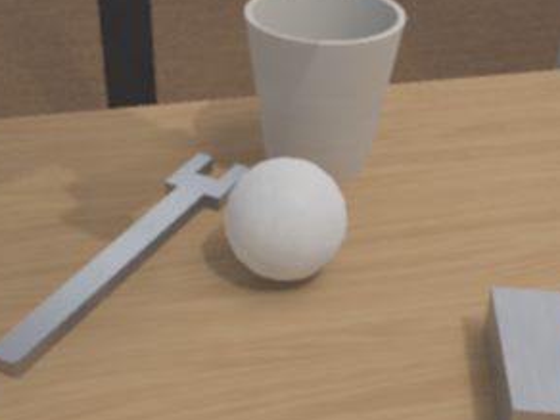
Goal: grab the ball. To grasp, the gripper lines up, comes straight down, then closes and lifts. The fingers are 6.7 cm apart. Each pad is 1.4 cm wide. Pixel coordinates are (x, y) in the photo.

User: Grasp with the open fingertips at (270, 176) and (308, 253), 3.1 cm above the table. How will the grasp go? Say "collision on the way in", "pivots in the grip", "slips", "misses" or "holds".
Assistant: holds
